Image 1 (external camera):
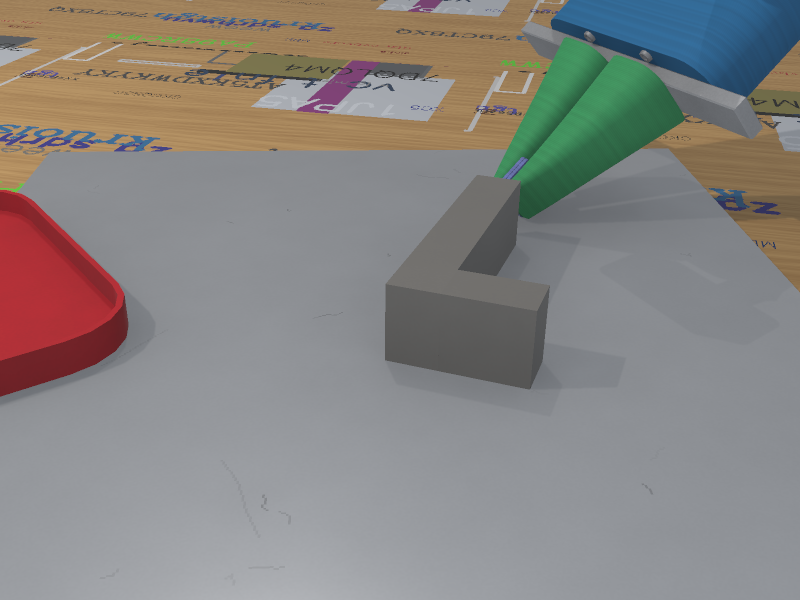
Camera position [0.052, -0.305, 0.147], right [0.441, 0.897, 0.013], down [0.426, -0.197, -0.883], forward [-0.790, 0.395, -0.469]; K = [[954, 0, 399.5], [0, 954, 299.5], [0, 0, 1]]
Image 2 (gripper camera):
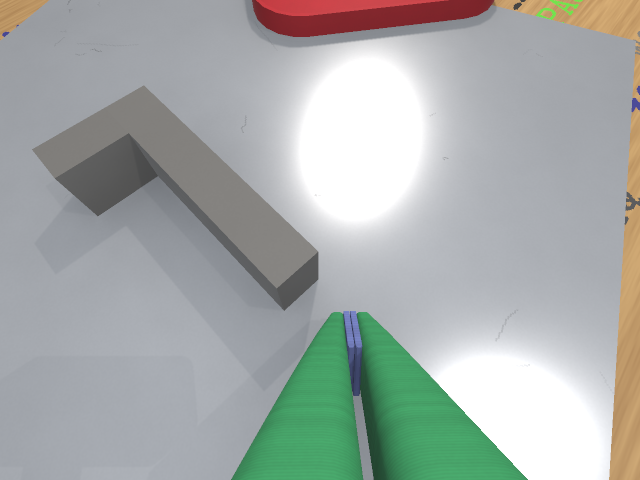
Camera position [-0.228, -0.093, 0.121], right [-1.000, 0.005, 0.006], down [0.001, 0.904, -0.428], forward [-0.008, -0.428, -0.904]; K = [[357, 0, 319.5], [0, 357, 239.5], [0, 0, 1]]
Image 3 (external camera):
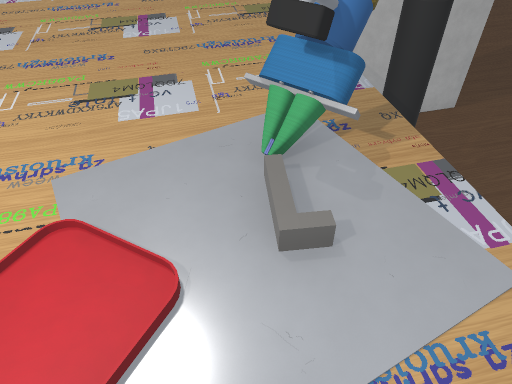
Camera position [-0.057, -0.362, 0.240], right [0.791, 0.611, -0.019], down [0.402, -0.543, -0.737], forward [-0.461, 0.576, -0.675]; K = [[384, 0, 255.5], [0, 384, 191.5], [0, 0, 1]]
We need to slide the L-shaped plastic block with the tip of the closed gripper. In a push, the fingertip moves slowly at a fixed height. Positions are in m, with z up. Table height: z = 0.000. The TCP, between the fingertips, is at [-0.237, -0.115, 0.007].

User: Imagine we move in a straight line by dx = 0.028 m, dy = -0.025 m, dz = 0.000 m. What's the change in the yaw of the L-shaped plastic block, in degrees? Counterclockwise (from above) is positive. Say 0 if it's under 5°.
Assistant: 0
